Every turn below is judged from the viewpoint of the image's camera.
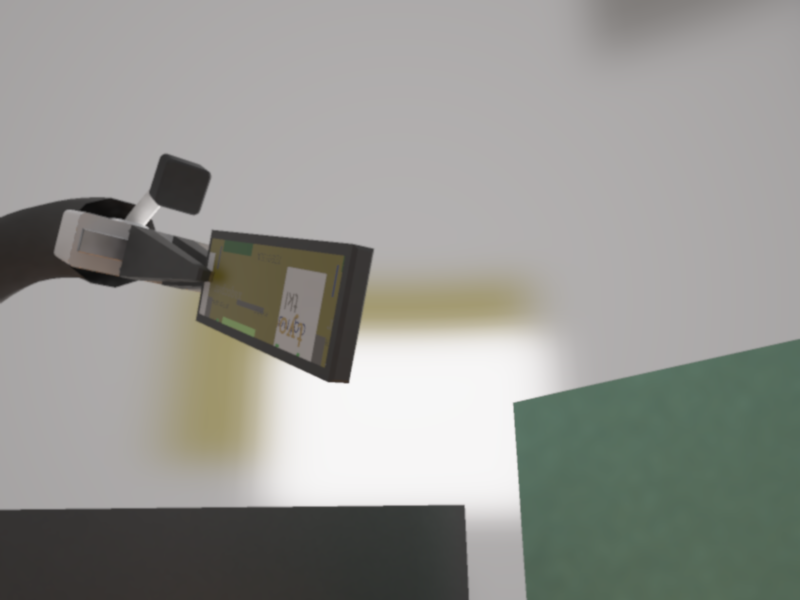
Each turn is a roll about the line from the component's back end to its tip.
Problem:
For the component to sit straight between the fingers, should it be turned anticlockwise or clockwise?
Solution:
clockwise
